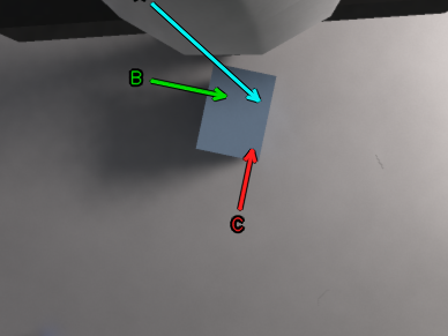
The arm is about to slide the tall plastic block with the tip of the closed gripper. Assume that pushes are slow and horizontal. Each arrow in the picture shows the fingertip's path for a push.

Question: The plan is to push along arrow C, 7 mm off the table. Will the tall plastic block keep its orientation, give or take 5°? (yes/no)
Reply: no

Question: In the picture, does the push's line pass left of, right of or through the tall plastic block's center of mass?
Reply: Right of it

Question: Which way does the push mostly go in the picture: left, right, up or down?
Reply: up

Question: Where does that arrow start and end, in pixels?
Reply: From [240, 208] to [252, 151]
